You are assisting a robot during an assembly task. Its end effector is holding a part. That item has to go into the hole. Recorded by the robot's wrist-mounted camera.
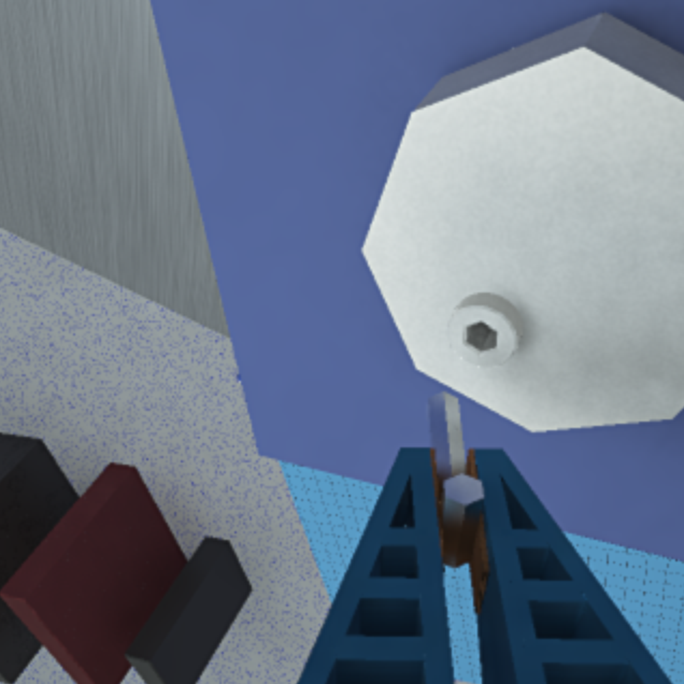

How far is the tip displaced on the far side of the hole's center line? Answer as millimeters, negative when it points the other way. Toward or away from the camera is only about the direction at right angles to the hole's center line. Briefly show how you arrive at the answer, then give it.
Tip at (442, 403), hole at (480, 338)
Gap along the axis ≈ 10.2 mm
Pushed straight in, it lands at (460, 368)
Its miss has a component of 35.7 px farther from the camera
Scale that way ≈ 4.53 px/mm
Offset = 35.7 / 4.53 = 7.9 mm
Answer: 7.9
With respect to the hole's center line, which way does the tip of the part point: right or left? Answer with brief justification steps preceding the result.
Tip at (442, 403)
30 mm back along its center line: (454, 536)
If it were straight, that would be at (377, 529)
The difference has a component of 71.2 px right
At about 6.81 px/mm, that's 71.2 / 6.81 = 10.5 mm
Its tail end leans asin(10.5 / 30) = 20° that way, so its tip points left
Answer: left
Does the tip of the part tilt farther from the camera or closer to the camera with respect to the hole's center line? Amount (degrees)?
8° farther
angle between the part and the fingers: 0°
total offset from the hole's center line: 7.9 mm
